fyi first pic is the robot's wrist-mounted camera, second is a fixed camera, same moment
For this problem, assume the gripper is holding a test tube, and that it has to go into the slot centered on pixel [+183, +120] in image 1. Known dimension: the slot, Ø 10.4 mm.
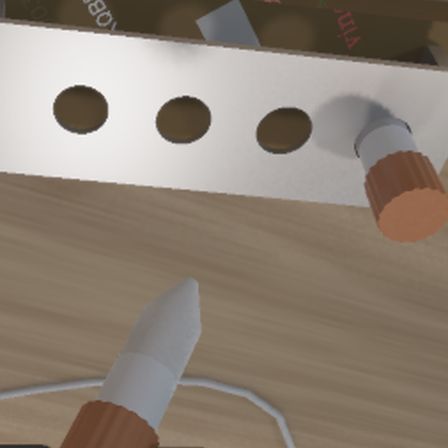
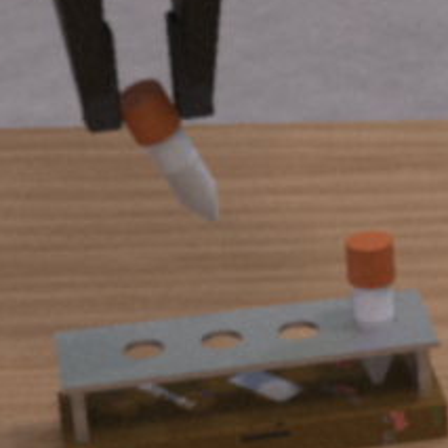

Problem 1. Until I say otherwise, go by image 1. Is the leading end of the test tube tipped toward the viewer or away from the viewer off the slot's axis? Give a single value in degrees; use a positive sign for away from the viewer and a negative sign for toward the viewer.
-2

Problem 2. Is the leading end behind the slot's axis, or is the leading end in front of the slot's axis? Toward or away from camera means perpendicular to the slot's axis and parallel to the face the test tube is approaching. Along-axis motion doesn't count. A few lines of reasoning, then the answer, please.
Image 1: leading end at (191, 282), slot at (183, 120)
Image 2: leading end at (214, 219), slot at (221, 339)
Let g be the gap along the axis, d the offset away from image 1's camera, and s the offset to the right in image 1
s ≈ -1.5 mm
In image 1 it looks 25.1 mm out along the axis: 0.55 g + 0.84 d + 0.01 s = 25.1
In image 2 it looks 28.5 mm out along the axis: 0.9 g - 0.42 d + 0.15 s = 28.5
Solving: g = 35.1 mm, d = 6.9 mm
Answer: behind

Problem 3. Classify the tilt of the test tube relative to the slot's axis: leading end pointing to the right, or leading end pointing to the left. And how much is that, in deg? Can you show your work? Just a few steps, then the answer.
Leading end at (191, 282)
30 mm back along its center line: (115, 436)
If it were straight, that would be at (206, 442)
The difference has a component of 91.6 px to the left
At about 7.42 px/mm, that's 91.6 / 7.42 = 12.3 mm
Its tail end leans asin(12.3 / 30) = 24° that way, so its leading end points to the right
Answer: right, 24°
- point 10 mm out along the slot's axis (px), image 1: (186, 152)
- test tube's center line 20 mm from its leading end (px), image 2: (175, 157)
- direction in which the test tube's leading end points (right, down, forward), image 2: [0.36, 0.71, 0.60]
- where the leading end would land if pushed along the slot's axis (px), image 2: (226, 352)
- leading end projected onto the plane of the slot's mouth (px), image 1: (178, 152)

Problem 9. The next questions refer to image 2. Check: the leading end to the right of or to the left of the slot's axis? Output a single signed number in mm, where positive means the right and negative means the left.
0.9

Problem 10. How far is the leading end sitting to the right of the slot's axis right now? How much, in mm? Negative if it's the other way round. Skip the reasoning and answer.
0.9
